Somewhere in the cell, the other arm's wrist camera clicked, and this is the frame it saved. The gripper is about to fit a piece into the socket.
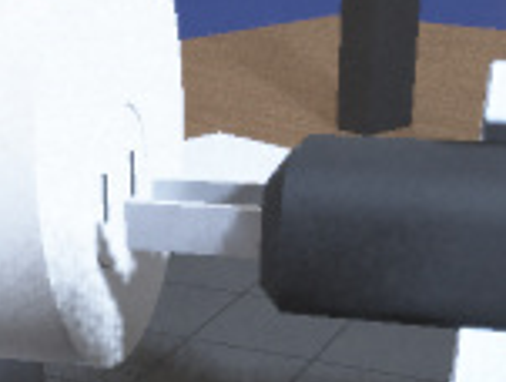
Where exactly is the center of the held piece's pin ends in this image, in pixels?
(138, 210)
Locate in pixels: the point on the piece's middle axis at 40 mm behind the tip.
(441, 231)
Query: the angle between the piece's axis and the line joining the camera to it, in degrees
73 degrees
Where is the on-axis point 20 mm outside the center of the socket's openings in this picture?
(257, 190)
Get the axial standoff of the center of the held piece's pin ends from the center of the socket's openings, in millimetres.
4.9 mm
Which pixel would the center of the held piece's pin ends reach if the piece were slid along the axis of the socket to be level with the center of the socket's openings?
(104, 209)
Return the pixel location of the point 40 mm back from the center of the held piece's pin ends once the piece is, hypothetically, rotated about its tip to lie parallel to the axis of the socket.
(442, 223)
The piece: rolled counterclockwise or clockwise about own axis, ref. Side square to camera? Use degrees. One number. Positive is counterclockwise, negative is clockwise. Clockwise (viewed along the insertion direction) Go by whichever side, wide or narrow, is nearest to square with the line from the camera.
16
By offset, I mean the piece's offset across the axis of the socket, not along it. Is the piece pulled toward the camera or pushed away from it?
pulled
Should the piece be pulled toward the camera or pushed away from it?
pushed
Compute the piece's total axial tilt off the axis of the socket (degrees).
1 degree
